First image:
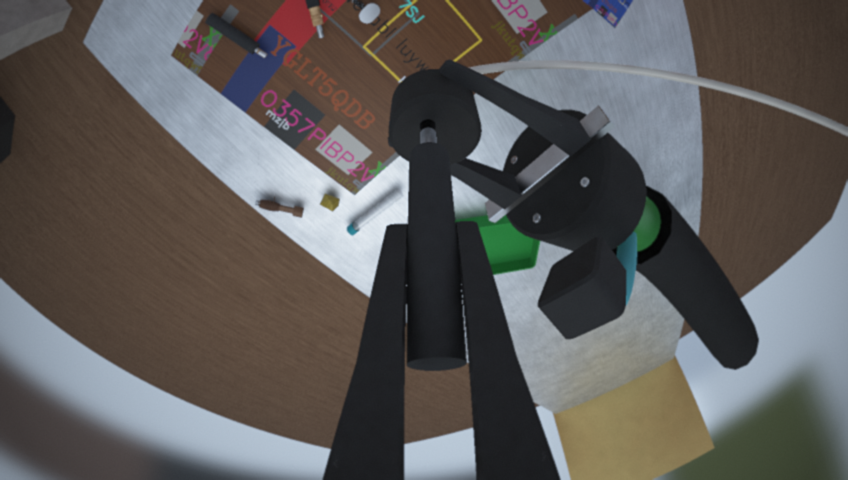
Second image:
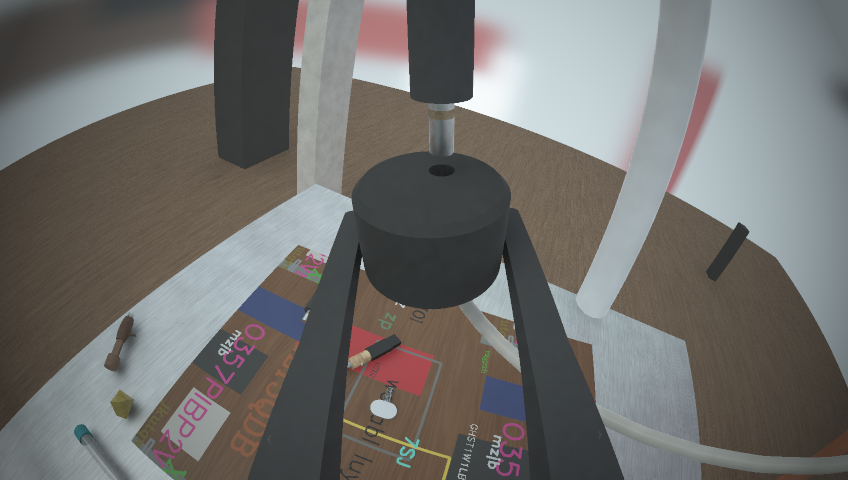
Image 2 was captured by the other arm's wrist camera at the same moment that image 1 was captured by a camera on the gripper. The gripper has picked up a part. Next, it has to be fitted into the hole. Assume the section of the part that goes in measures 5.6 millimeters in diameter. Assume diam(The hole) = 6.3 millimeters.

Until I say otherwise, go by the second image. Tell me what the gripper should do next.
It's lined up and straight, so slide it straight in.
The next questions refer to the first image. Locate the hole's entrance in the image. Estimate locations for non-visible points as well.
(427, 126)
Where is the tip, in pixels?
(428, 133)
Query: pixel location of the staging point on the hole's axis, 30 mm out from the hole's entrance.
(430, 182)
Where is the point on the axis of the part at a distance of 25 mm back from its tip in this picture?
(430, 182)
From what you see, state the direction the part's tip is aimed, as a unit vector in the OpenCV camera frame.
[-0.02, -0.81, 0.59]
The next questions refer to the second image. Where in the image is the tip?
(441, 152)
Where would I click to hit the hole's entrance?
(441, 170)
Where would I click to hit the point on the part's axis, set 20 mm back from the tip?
(441, 65)
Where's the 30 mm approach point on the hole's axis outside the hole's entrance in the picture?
(441, 41)
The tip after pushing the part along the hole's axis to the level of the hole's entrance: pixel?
(441, 170)
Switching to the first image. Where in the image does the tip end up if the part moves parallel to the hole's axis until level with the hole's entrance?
(427, 126)
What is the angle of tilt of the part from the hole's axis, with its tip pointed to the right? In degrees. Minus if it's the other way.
0
